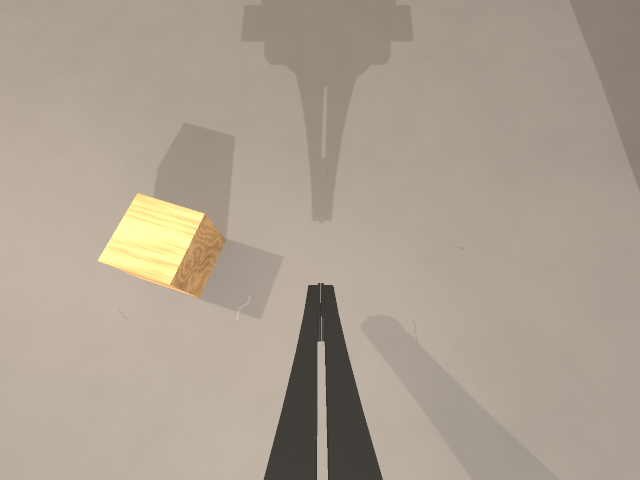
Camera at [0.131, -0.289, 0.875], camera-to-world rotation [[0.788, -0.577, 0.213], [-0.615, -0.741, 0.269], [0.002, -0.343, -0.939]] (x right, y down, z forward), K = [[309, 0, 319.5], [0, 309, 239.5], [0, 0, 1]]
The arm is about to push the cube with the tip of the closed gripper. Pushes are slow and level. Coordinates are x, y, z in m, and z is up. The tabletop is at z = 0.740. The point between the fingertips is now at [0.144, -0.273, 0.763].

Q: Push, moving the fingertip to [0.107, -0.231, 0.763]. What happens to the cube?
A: It slides, and turns clockwise by about 15° (seen from above).

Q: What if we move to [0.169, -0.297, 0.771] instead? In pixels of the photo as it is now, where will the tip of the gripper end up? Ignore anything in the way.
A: [424, 299]
